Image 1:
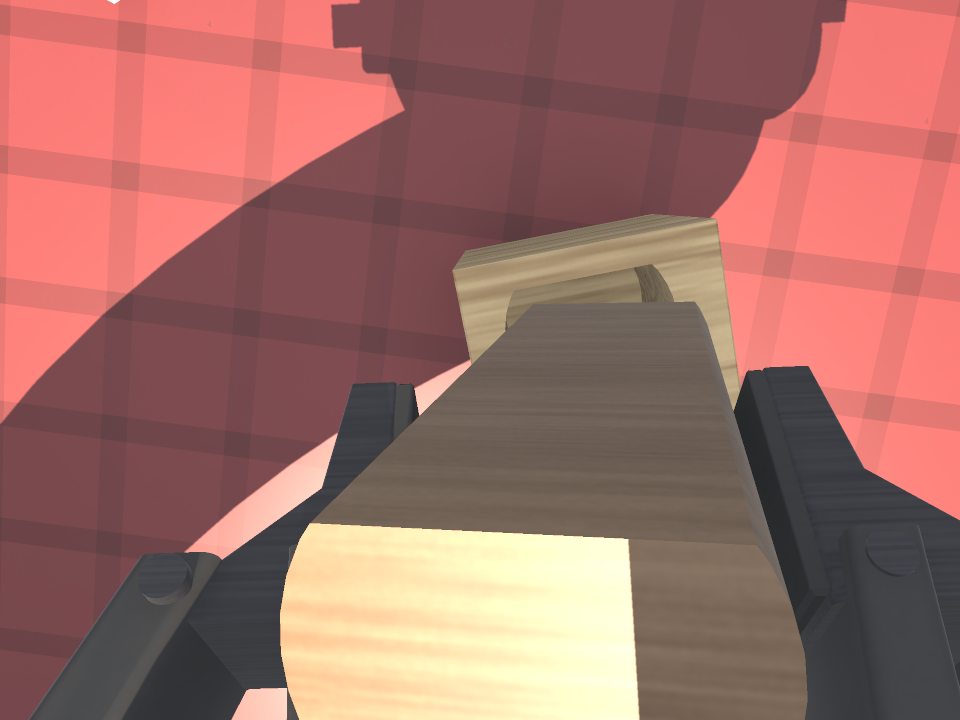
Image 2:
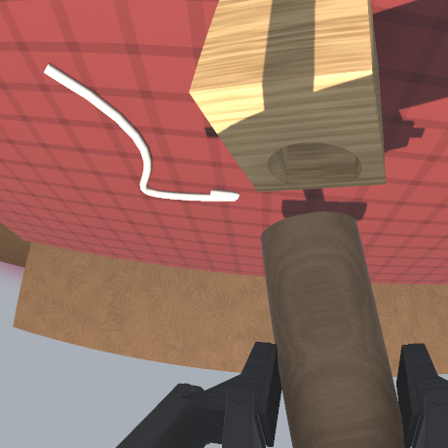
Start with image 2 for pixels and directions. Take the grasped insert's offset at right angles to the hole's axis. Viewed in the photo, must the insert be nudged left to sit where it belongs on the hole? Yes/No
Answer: No
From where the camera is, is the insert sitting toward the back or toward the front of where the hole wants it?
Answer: front
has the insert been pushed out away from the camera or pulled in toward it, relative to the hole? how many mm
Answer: pulled in toward the camera, 1.2 mm
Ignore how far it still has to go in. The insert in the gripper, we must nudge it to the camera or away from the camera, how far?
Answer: Away from the camera, 1.2 mm.
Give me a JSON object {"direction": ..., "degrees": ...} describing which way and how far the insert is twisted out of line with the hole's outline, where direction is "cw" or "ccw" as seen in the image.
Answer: {"direction": "cw", "degrees": 8.5}
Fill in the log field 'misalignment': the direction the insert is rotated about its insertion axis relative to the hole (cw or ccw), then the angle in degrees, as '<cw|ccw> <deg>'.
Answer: cw 8.5
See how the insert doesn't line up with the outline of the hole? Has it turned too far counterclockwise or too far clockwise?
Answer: clockwise
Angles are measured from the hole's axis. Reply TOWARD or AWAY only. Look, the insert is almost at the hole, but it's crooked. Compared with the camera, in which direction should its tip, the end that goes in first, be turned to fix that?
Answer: TOWARD
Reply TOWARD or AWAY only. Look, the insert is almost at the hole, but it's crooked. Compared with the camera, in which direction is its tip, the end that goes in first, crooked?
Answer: AWAY
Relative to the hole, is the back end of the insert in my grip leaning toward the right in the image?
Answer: Yes
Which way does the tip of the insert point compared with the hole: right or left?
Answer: Left
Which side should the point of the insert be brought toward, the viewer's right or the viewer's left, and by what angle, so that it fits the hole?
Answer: The viewer's right, 11.3°
